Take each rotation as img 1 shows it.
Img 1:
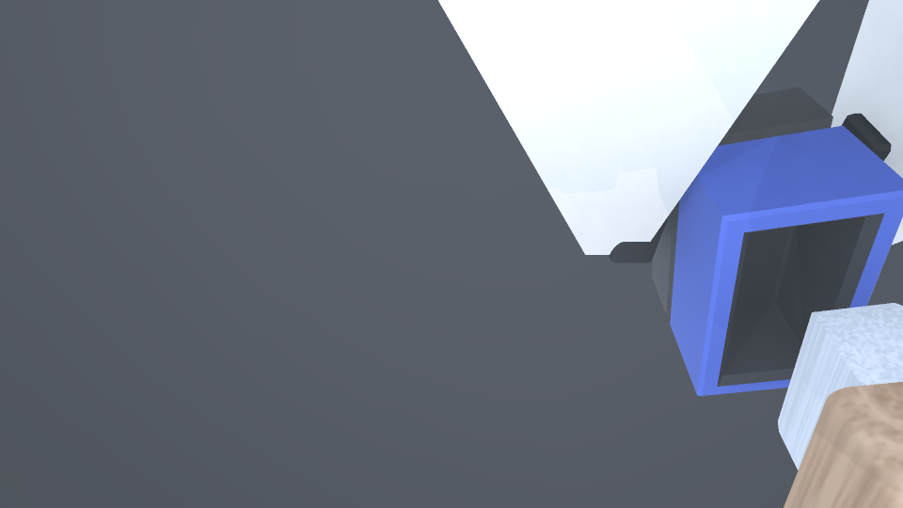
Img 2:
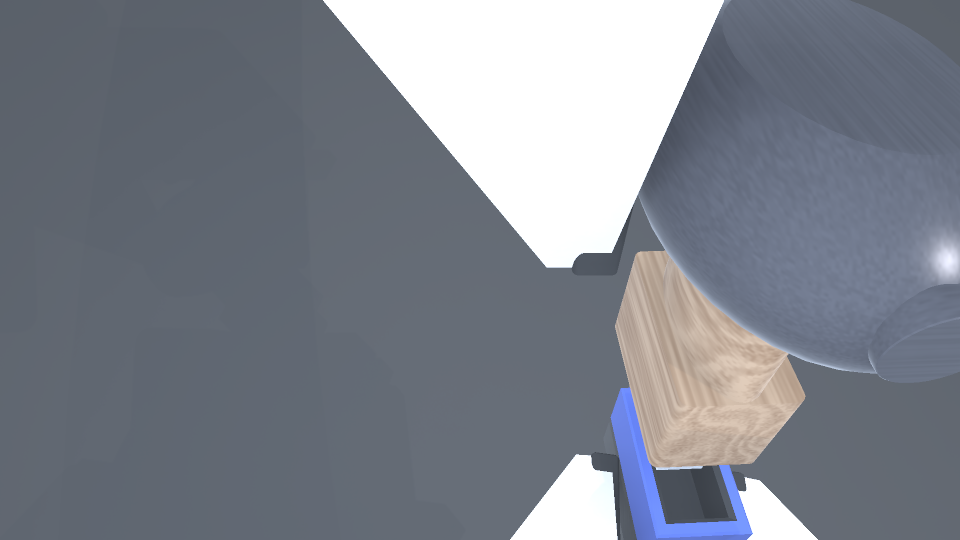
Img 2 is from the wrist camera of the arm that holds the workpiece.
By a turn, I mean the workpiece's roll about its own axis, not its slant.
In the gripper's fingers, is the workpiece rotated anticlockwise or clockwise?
Anticlockwise
